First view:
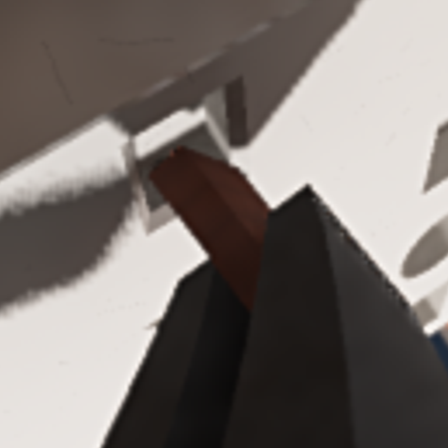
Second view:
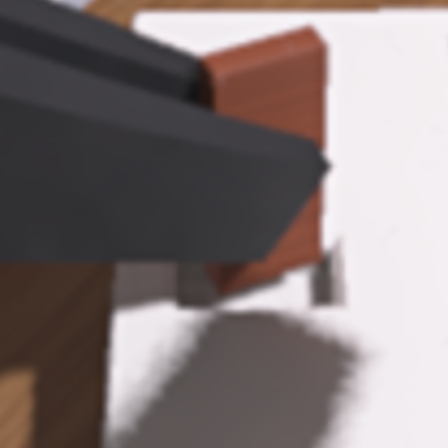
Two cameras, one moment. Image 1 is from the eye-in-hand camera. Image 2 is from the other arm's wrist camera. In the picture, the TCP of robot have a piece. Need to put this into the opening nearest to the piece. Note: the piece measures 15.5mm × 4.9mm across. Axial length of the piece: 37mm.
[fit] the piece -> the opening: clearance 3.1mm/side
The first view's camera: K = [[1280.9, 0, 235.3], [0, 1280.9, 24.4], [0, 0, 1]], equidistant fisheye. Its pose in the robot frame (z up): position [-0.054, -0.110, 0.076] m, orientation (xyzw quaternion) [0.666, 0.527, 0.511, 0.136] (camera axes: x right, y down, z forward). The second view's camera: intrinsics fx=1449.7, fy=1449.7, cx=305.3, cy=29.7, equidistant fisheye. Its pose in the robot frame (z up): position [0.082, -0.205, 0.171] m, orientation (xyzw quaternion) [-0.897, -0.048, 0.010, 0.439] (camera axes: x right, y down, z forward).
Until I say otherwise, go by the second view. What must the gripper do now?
Swing the piece's tail end 3° closer to the camera, pivoting on its tip. Twist it 25° clockwise, as seen from its tail end. Then push it straight in.
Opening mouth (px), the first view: (191, 161)
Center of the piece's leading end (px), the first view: (193, 169)
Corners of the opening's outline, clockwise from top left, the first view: (135, 144), (230, 89), (238, 175), (156, 224)
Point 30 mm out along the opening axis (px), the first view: (350, 391)
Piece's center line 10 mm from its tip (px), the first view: (248, 239)
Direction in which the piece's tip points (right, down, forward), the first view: [-0.58, -0.69, 0.43]
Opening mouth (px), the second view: (254, 271)
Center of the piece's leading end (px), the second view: (264, 269)
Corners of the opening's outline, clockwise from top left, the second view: (176, 242), (331, 240), (335, 300), (174, 302)
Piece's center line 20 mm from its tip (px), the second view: (264, 157)
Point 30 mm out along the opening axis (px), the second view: (254, 106)
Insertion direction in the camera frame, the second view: [-0.02, 0.79, 0.61]
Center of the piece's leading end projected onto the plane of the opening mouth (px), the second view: (264, 271)
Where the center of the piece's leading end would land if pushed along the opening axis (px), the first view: (191, 166)
